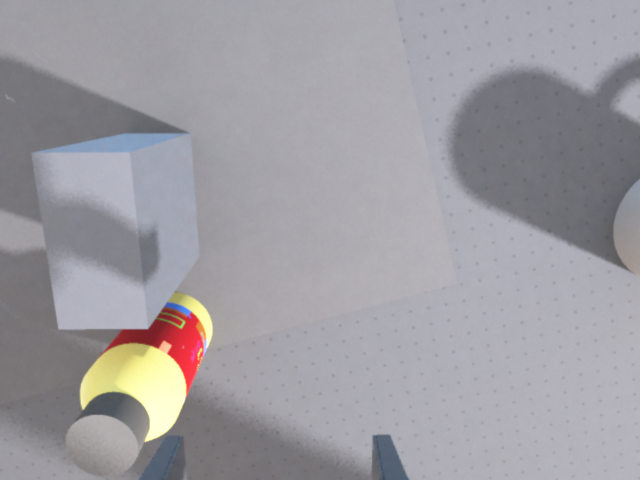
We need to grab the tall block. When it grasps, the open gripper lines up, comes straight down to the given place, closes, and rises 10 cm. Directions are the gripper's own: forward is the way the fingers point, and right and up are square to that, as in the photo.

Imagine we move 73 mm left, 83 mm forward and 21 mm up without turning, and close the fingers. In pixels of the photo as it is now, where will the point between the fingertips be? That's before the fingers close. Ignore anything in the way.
(113, 280)

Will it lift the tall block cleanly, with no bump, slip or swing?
Yes.
